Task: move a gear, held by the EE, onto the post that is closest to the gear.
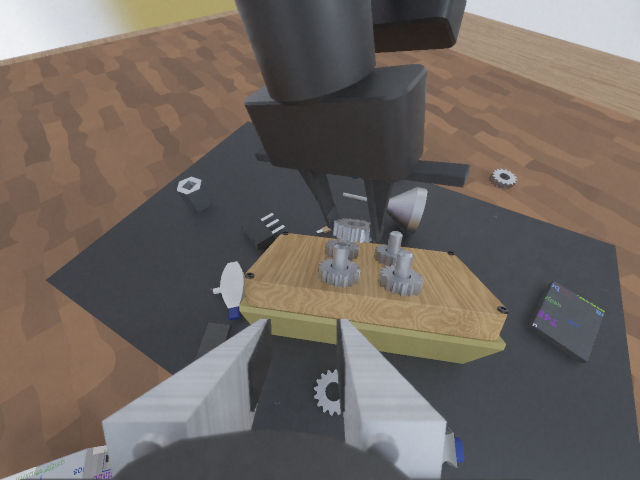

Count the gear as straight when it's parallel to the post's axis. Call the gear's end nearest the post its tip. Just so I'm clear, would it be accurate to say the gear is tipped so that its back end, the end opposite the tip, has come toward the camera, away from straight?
No
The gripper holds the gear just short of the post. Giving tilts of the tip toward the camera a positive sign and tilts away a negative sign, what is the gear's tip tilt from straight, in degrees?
+2.5°
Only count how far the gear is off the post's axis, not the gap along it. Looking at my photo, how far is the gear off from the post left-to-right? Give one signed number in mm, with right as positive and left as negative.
+8 mm
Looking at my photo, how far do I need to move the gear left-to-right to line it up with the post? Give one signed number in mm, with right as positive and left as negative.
-8 mm
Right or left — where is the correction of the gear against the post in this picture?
Left
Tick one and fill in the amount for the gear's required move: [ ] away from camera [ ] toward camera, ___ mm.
Toward camera, 4 mm
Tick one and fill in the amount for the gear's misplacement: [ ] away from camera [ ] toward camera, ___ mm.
Away from camera, 4 mm
